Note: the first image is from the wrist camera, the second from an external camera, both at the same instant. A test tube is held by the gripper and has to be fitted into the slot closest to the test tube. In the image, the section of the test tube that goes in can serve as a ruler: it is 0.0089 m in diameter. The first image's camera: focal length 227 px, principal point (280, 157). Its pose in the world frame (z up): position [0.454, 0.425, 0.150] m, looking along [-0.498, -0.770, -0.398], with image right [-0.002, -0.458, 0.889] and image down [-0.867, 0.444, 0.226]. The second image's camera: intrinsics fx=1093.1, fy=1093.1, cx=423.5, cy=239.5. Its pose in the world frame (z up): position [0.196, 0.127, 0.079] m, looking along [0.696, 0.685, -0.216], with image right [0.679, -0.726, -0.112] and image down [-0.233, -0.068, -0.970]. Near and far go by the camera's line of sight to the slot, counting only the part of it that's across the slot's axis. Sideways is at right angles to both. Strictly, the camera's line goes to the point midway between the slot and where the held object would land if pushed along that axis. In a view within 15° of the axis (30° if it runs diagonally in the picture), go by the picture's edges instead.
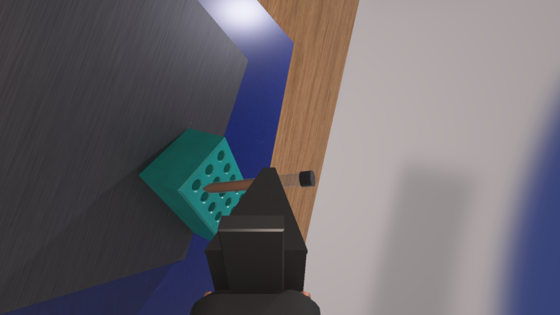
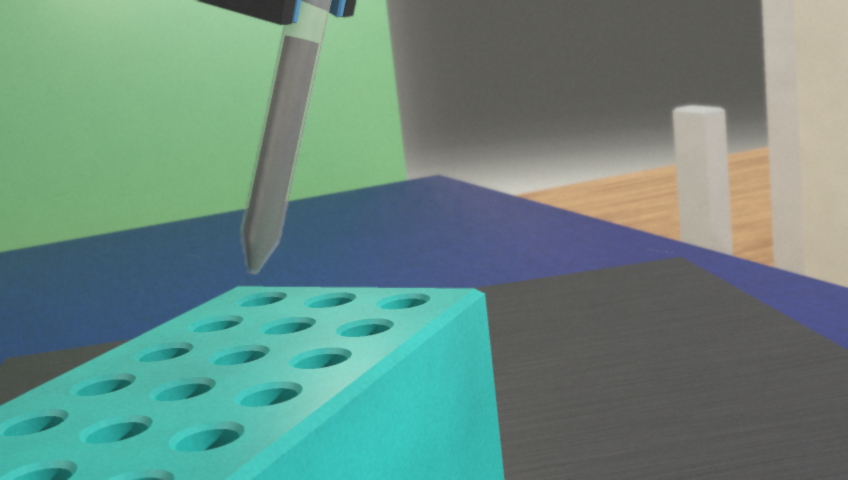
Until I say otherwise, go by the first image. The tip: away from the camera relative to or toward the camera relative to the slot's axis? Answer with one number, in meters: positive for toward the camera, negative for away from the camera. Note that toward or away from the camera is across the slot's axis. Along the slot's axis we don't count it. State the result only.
-0.0009
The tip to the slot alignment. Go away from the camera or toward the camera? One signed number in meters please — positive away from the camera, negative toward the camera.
-0.0009
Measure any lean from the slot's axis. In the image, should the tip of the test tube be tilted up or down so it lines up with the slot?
up
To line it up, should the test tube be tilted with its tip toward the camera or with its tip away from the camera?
Tilt it 8° with its tip toward the camera.
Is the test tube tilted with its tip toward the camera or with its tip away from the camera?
It's tilted 8° with its tip away from the camera.
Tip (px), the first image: (203, 189)
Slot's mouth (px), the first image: (197, 185)
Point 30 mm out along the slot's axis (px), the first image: (225, 196)
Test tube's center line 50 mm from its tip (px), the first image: (254, 184)
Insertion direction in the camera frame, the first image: [-0.89, -0.23, 0.40]
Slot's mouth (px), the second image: (261, 299)
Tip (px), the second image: (252, 272)
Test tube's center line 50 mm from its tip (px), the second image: (299, 51)
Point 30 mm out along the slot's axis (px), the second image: (241, 167)
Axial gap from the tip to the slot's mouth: 0.0064 m
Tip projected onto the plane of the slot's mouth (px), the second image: (256, 300)
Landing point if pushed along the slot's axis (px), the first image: (197, 186)
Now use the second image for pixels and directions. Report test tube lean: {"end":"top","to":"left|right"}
{"end":"top","to":"right"}
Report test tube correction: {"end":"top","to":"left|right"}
{"end":"top","to":"left"}
